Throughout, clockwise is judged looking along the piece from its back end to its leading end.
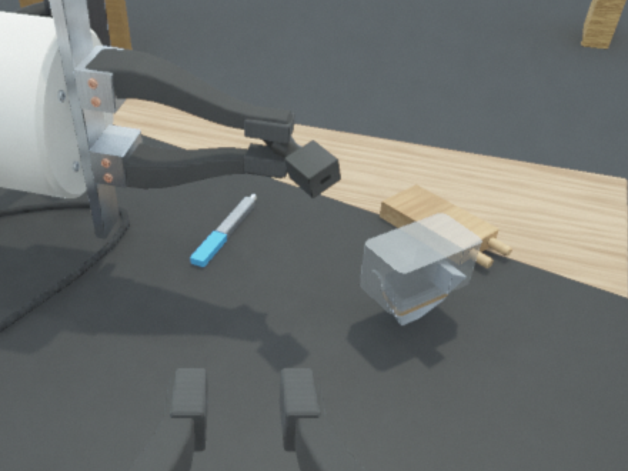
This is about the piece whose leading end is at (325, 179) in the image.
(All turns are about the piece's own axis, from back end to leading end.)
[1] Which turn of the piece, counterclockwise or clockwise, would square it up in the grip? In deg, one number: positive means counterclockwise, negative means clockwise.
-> 18

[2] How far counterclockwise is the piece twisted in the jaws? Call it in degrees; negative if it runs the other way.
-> -18

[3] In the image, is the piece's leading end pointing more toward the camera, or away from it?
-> toward
